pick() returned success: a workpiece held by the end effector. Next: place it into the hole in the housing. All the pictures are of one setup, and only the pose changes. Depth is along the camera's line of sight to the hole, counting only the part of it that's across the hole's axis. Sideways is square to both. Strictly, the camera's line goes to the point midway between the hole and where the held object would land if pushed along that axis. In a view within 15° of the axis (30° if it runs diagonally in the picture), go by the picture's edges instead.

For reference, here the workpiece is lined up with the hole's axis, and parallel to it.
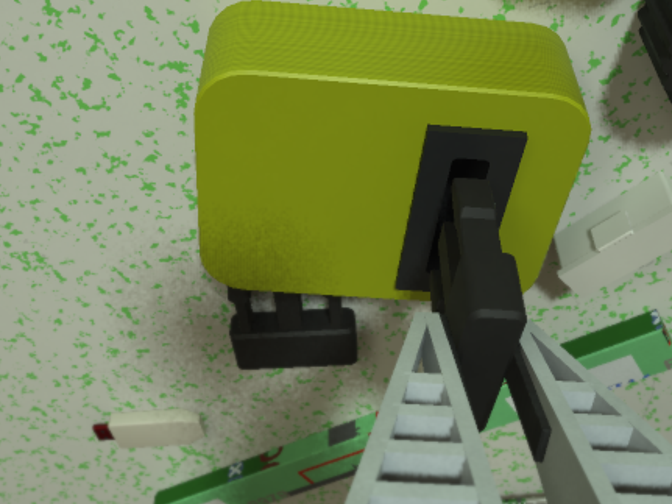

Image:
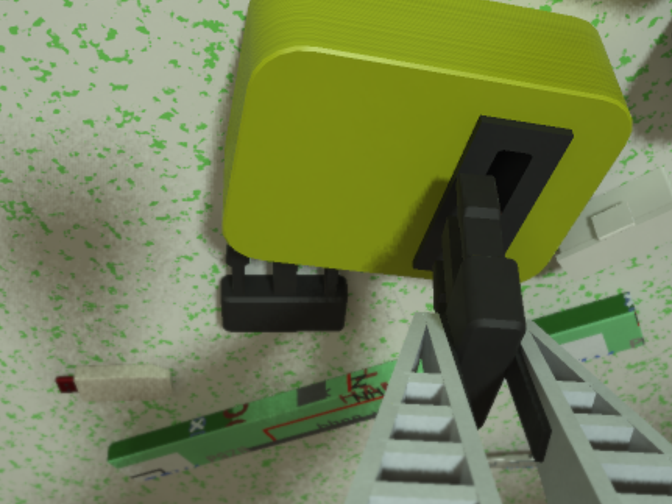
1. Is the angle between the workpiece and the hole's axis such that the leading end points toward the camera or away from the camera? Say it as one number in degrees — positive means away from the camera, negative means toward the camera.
2
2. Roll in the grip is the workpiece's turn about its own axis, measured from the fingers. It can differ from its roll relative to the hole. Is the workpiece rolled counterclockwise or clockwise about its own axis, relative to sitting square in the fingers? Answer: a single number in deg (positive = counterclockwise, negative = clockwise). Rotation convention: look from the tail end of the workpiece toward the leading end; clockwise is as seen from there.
0
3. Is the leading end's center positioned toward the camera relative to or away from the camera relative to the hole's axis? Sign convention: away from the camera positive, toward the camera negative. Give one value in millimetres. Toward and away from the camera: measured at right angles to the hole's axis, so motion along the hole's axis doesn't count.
-4.5
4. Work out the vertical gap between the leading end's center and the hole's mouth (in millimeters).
7.6 mm

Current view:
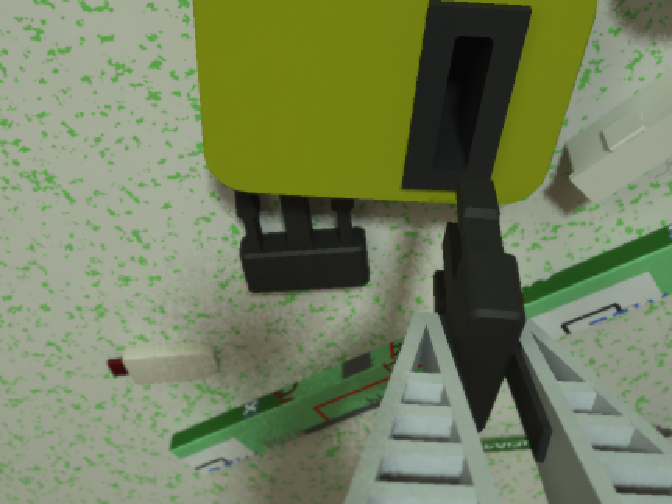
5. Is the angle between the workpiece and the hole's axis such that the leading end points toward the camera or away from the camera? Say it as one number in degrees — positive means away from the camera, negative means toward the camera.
0
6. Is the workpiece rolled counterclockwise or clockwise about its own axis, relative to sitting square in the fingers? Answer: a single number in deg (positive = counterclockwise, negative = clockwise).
0
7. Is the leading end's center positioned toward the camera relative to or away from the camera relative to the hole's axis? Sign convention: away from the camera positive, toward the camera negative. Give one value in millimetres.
18.0
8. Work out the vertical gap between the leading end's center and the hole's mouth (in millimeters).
19.9 mm

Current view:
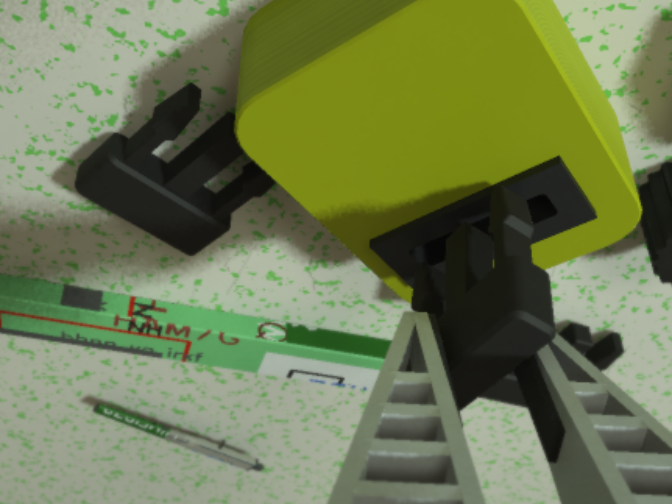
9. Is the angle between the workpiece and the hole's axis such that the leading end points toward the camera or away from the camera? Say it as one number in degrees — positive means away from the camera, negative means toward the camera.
11
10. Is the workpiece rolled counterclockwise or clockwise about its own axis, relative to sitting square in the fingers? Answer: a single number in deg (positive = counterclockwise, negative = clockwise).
-27
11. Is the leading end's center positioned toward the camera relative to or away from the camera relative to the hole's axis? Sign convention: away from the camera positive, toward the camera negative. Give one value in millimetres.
-2.3
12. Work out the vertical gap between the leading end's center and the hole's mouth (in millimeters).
2.6 mm

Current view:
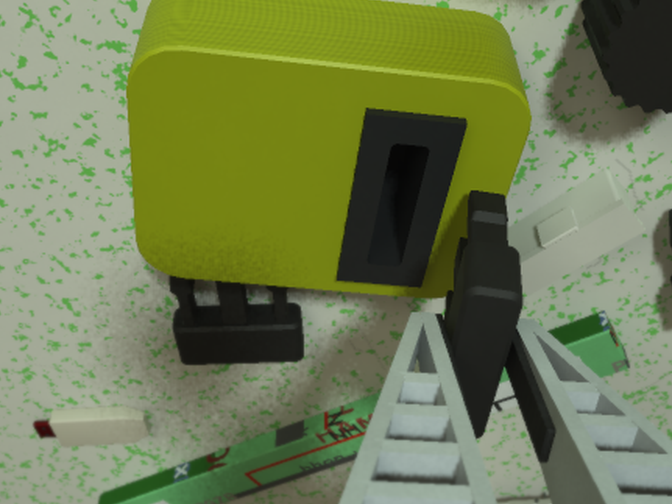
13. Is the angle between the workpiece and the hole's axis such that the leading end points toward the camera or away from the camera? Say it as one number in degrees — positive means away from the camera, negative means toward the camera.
10
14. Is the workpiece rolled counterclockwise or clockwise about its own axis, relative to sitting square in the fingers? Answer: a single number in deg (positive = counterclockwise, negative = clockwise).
-1
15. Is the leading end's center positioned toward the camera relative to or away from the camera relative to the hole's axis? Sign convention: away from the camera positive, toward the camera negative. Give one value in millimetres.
11.8
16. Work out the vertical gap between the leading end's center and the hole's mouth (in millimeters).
3.8 mm

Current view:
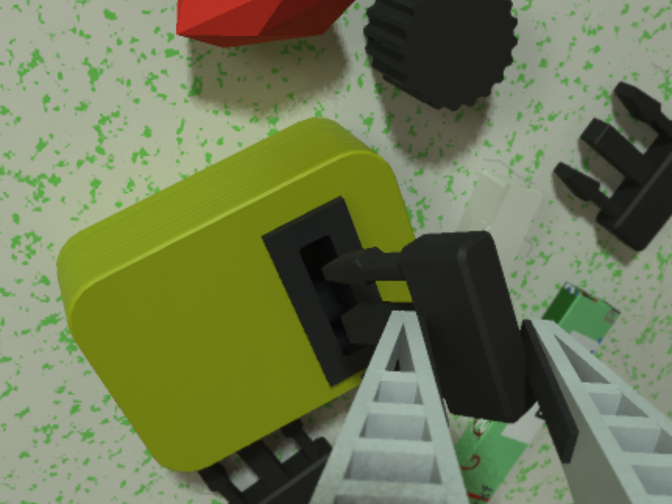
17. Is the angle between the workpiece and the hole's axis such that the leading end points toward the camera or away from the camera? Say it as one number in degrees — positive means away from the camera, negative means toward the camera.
5
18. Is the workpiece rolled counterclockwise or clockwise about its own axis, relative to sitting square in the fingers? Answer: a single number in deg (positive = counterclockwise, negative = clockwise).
30
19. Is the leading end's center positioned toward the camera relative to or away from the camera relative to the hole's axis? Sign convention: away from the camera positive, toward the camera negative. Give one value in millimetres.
-3.0
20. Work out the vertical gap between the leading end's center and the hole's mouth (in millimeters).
15.7 mm

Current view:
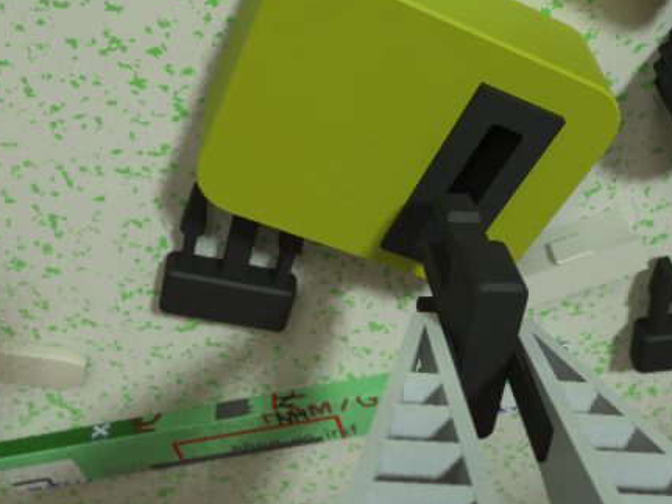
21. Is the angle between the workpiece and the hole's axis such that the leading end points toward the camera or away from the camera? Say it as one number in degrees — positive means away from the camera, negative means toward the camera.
7
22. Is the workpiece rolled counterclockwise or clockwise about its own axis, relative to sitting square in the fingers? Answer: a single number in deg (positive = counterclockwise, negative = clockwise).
0
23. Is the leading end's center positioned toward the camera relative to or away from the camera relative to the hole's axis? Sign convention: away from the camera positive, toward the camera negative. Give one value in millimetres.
7.7
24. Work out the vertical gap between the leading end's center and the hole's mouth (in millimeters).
10.4 mm
